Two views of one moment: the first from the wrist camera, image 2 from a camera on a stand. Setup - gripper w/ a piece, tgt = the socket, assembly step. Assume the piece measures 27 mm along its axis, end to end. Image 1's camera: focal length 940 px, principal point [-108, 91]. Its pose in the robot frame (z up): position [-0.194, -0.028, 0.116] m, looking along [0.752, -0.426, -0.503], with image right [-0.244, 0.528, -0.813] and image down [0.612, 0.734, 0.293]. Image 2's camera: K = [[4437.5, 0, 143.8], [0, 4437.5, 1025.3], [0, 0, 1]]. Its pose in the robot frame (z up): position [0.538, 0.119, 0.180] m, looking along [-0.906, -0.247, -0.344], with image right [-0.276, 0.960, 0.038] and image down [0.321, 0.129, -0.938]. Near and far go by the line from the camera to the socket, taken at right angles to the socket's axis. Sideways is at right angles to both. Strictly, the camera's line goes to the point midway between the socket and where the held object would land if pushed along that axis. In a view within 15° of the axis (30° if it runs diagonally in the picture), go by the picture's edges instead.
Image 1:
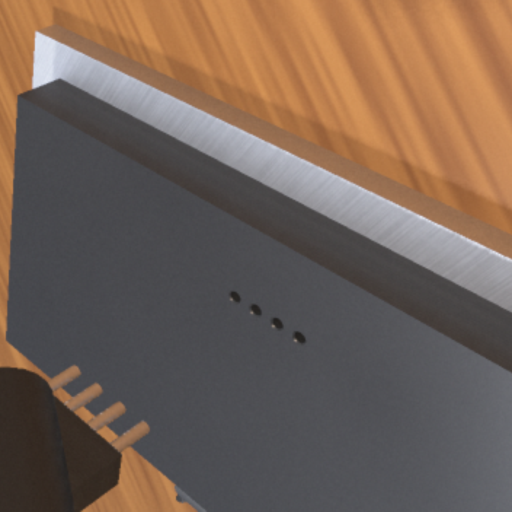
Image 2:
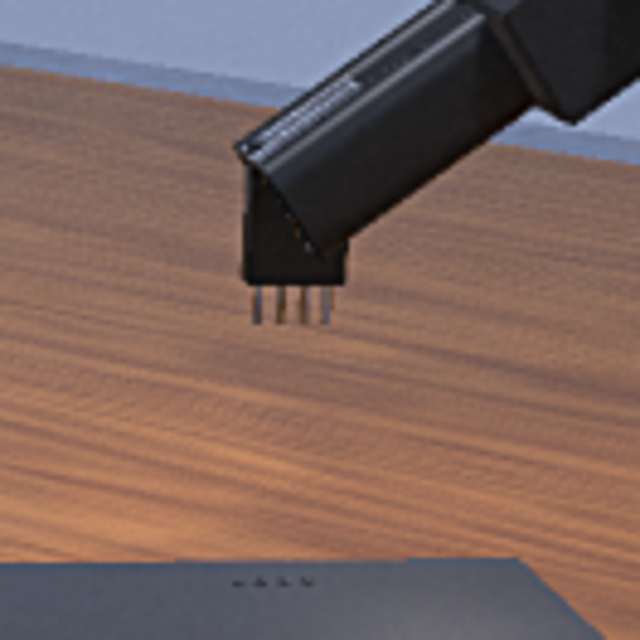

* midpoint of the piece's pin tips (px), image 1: [109, 397]
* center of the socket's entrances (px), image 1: [265, 317]
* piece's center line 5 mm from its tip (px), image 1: [78, 418]
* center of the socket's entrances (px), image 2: [272, 582]
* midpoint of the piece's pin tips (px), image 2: [291, 324]
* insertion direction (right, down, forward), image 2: [-0.04, 0.94, 0.34]
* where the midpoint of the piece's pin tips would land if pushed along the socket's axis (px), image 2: [279, 564]
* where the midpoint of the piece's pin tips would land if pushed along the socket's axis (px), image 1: [299, 272]
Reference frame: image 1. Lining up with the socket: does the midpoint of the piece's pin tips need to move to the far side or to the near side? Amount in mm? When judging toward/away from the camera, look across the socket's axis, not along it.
10 mm to the far side
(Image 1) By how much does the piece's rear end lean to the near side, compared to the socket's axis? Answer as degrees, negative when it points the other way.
0
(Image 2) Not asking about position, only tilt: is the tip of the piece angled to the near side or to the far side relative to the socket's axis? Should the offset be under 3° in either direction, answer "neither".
neither
